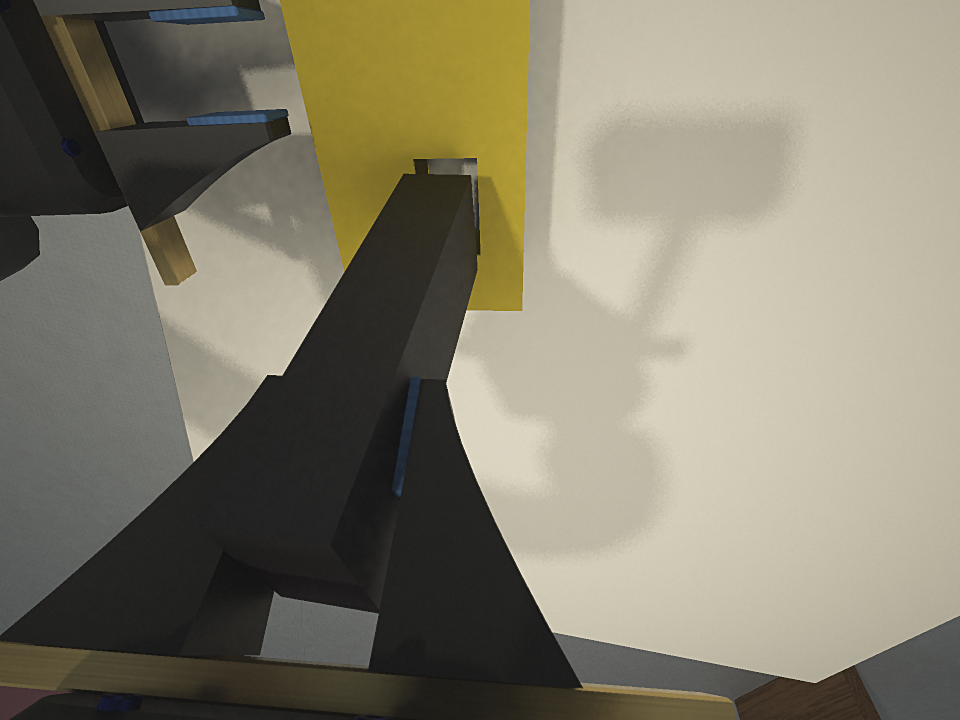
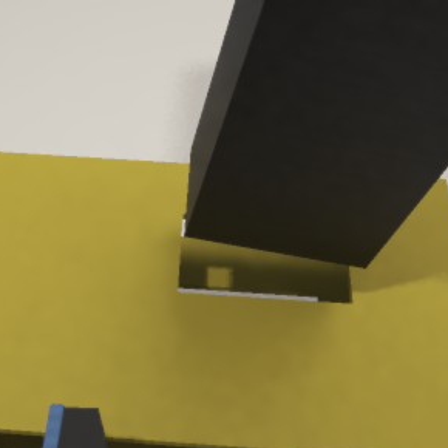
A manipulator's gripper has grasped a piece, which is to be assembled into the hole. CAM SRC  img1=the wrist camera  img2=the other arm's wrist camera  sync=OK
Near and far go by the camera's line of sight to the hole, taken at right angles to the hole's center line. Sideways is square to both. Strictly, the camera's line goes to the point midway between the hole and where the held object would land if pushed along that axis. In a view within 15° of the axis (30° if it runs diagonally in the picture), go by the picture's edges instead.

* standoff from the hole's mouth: 14.0 mm
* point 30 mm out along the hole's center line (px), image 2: x=292, y=138
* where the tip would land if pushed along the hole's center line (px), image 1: x=448, y=210
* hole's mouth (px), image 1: x=448, y=210
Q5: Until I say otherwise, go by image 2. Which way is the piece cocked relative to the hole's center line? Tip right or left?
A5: left
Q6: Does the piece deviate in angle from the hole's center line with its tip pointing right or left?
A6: left
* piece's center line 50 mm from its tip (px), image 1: x=403, y=323
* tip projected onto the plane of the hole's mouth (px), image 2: x=264, y=256
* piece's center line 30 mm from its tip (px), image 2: x=343, y=76
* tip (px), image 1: x=443, y=224
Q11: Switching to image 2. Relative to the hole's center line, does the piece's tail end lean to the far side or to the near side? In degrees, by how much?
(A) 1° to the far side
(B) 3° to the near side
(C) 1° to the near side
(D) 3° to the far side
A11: B
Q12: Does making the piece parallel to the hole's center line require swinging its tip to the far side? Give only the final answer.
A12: no
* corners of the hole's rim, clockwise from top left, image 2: x=183, y=213, x=344, y=224, x=353, y=303, x=177, y=292
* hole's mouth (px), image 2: x=264, y=256
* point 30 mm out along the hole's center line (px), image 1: x=435, y=244
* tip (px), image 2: x=276, y=207
